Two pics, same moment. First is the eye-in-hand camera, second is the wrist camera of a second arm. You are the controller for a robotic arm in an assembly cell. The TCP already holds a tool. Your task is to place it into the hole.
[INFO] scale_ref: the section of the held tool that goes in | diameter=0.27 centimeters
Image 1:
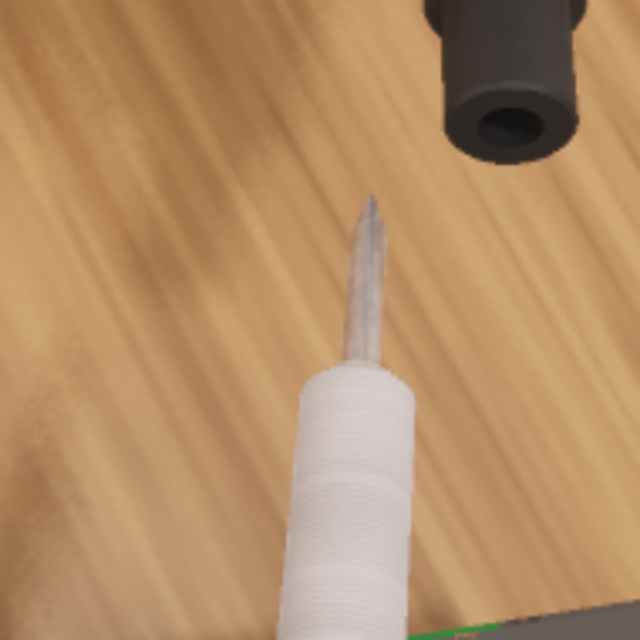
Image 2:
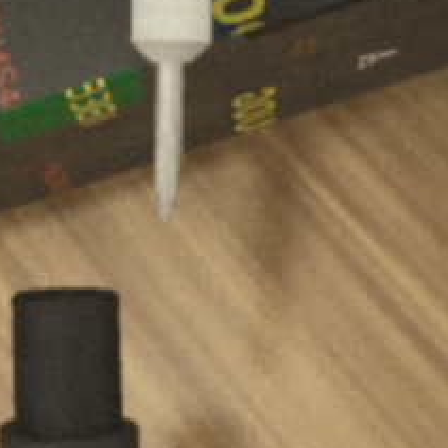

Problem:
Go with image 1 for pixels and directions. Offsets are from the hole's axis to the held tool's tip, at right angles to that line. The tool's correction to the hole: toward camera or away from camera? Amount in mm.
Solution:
Toward camera, 1 mm.

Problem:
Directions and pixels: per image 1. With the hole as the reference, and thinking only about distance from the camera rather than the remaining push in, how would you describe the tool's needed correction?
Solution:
Closer to the camera

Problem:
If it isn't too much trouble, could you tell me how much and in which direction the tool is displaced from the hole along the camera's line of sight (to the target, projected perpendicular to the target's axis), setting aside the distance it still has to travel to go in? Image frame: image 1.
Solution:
1 mm away from the camera

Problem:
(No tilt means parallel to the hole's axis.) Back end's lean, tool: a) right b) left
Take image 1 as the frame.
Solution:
b

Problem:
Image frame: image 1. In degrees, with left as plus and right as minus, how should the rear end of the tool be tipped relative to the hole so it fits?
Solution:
-2°

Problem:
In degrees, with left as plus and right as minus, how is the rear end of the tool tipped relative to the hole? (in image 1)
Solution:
+2°

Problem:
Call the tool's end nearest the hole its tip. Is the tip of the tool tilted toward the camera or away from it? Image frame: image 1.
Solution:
away

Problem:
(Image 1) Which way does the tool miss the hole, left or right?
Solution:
left
